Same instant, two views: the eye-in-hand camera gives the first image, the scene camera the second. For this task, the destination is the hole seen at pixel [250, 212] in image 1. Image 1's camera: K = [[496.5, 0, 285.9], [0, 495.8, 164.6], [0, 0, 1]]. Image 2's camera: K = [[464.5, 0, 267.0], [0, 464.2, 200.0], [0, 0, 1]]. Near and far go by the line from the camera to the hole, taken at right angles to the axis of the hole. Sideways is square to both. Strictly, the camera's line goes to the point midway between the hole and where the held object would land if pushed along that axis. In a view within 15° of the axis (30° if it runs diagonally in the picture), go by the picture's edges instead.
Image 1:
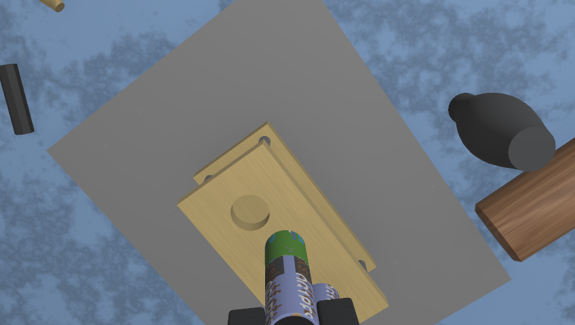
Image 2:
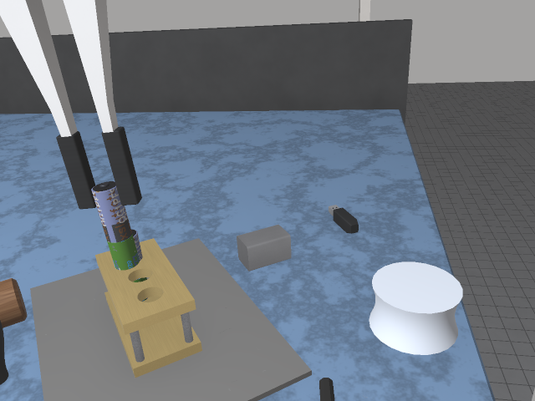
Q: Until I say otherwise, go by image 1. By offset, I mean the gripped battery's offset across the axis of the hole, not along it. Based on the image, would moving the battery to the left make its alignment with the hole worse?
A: No
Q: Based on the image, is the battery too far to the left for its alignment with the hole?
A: No
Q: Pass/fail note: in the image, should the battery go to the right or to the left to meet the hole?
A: To the left
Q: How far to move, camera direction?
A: 4.4 mm toward the camera.
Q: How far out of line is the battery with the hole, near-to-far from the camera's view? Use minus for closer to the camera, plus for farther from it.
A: +4.4 mm
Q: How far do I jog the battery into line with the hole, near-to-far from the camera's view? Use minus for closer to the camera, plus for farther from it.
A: -4.4 mm
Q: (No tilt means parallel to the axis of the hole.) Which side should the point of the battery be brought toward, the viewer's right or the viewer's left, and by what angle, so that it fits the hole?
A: The viewer's right, 3°
